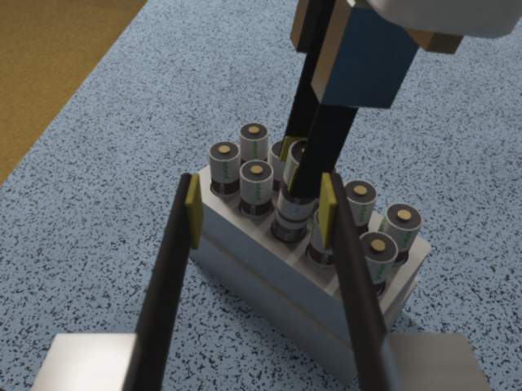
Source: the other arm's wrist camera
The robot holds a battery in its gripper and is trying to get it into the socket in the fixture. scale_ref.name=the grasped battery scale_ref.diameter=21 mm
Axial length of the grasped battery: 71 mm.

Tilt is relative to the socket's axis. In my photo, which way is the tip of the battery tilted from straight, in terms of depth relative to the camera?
Away from the camera
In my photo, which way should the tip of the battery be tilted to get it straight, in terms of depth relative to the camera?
Toward the camera
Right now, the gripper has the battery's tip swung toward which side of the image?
Left
